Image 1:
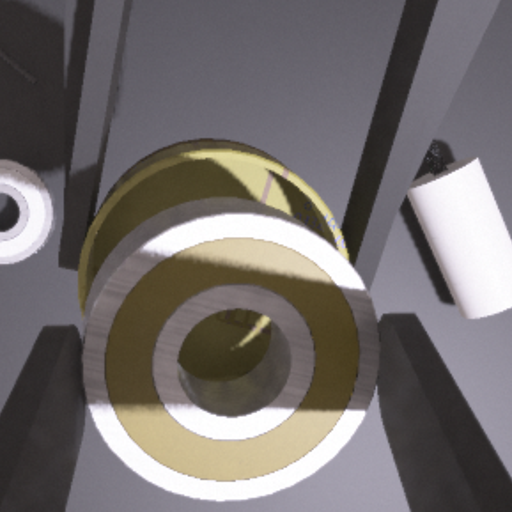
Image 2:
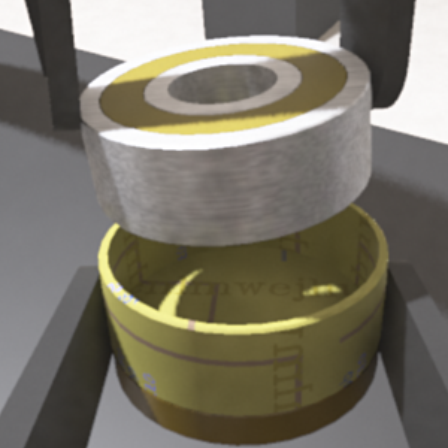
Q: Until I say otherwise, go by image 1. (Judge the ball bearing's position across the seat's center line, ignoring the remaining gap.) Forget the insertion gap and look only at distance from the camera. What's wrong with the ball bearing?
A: Too far from the camera.
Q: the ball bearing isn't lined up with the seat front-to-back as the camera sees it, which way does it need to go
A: forward, toward the camera
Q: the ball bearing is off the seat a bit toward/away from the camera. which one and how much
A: away, 5.1 mm
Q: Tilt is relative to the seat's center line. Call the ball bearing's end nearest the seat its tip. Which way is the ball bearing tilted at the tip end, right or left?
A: Left
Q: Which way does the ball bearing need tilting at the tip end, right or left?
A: Right
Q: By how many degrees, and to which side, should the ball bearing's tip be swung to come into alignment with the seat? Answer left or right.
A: 4.3 degrees, right
